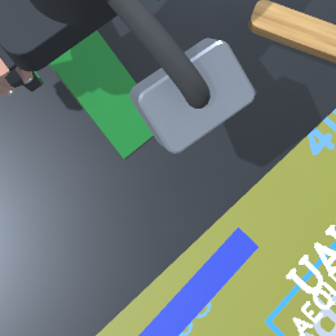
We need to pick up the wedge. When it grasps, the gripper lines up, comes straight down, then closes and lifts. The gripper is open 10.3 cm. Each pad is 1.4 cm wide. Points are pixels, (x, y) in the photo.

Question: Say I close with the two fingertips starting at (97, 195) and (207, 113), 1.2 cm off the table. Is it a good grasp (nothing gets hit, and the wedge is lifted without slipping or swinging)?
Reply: No
